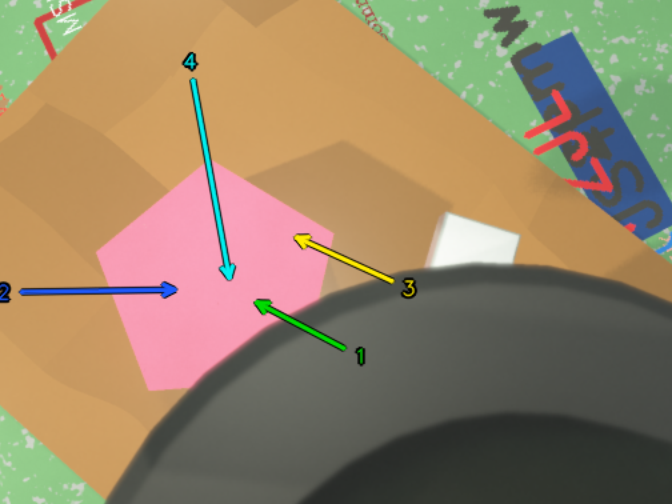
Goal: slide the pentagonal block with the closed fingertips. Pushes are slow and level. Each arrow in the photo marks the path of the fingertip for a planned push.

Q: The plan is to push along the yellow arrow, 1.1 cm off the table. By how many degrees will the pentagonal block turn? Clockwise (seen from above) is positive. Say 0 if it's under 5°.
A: -14
